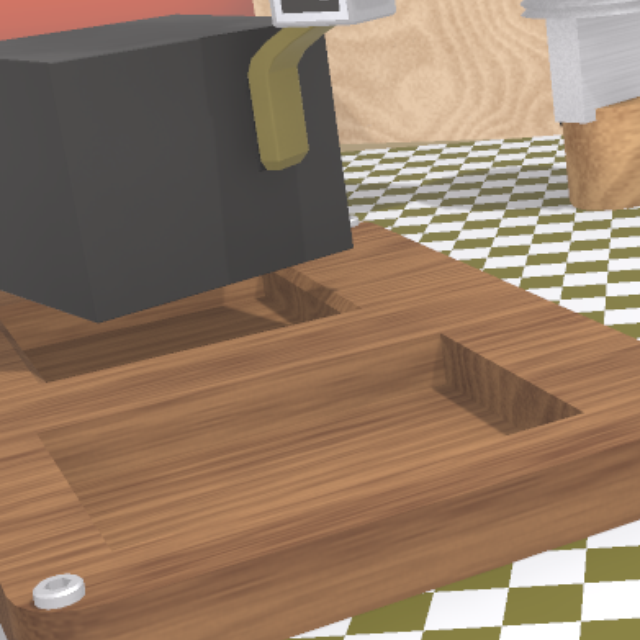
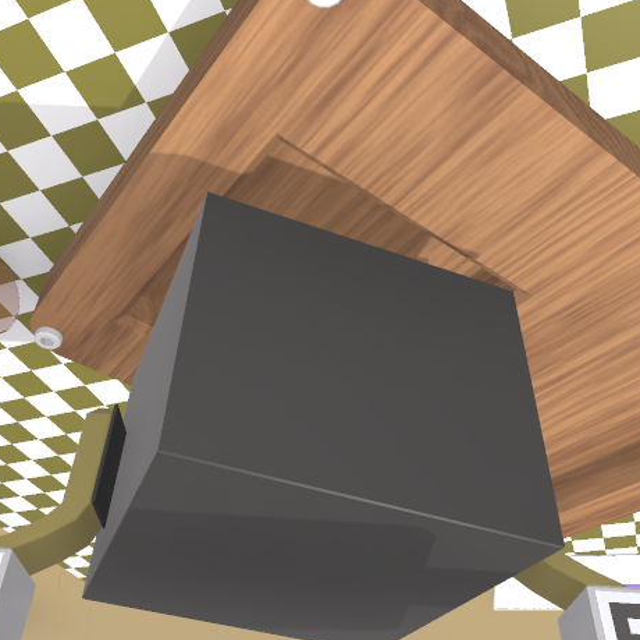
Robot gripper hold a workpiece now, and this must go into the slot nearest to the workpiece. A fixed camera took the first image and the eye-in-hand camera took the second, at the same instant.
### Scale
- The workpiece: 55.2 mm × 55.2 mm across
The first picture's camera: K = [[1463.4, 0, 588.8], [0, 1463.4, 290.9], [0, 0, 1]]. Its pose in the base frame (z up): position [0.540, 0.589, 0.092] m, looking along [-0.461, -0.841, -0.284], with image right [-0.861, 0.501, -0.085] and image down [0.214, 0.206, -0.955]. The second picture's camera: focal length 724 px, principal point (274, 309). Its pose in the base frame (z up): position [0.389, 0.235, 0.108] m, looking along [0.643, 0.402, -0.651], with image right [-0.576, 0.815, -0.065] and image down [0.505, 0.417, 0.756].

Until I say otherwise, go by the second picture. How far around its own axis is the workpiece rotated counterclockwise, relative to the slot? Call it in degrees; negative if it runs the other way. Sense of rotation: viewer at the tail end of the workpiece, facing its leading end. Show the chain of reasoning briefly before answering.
Across its leading end, its midline runs from (164, 298) to (431, 375)
Matched to the slot, that would run from (179, 275) to (410, 392)
So it's rolled about 15° counterclockwise
Answer: 15

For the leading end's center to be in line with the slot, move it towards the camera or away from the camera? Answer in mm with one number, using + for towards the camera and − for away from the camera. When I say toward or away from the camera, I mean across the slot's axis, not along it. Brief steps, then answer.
The second picture: leading end at (304, 338), slot at (311, 310)
The first picture: leading end at (160, 264), slot at (166, 309)
Let g be the gap along the axis, d the offset away from the second picture's camera, and s the offset to the right in the second picture
s ≈ -1.2 mm
In the second picture it looks 5.5 mm out along the axis: 0.76 g + 0.65 d = 5.5
In the first picture it looks 9.0 mm out along the axis: 0.97 g - 0.19 d - 0.18 s = 9.0
Solving: g = 8.7 mm, d = -1.7 mm
Answer: -1.7

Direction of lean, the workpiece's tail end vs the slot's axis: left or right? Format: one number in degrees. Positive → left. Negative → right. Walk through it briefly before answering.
Leading end at (304, 338)
30 mm back along its center line: (297, 481)
If it were straight, that would be at (297, 481)
The difference has a component of 0.0 px left
At about 6.08 px/mm, that's 0.0 / 6.08 = 0.0 mm
Its tail end leans asin(0.0 / 30) = 0° that way
Answer: 0

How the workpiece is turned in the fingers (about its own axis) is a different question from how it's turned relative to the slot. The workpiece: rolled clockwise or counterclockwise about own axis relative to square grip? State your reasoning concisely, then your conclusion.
Across its leading end, its midline runs from (164, 298) to (431, 375)
Square in the fingers, that would run from (161, 331) to (449, 345)
So it's rolled about 21° clockwise
Answer: Clockwise
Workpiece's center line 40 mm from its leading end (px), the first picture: (125, 65)
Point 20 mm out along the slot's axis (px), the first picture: (149, 212)
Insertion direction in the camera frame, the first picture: [0.08, 0.96, 0.28]
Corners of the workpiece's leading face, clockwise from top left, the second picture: (207, 190), (513, 290), (370, 439), (133, 377)
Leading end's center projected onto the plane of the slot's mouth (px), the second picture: (306, 303)
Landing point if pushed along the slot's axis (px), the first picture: (168, 306)

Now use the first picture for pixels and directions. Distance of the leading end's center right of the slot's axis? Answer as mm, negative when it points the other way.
0.3
